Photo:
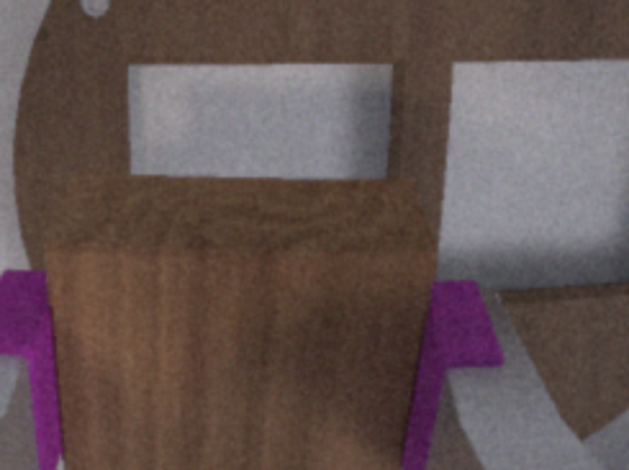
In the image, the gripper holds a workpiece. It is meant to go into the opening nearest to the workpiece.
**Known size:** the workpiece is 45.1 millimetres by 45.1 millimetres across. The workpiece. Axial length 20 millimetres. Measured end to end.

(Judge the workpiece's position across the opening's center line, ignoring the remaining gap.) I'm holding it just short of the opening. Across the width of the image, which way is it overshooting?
To the left.
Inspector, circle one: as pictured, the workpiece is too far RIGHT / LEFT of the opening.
Left
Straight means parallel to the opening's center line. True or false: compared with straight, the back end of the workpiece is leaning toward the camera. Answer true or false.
false
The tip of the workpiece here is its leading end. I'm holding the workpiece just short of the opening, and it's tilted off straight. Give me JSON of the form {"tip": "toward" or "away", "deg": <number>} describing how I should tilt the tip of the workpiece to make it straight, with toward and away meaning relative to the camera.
{"tip": "away", "deg": 4}
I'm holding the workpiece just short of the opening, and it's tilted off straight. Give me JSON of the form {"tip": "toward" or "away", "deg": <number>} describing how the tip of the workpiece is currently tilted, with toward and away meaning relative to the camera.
{"tip": "toward", "deg": 4}
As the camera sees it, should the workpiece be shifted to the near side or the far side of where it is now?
the far side
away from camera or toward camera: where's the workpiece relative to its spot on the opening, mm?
toward camera, 1 mm
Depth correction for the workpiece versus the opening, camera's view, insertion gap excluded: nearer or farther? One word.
farther
